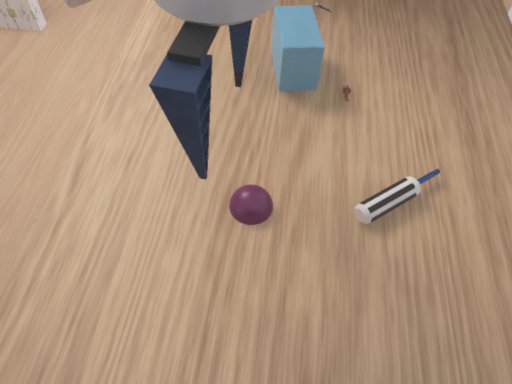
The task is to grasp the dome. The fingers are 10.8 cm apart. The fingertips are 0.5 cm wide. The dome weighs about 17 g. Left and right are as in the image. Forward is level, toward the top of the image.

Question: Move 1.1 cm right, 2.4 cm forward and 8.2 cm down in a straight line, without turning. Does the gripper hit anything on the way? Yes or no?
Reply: No
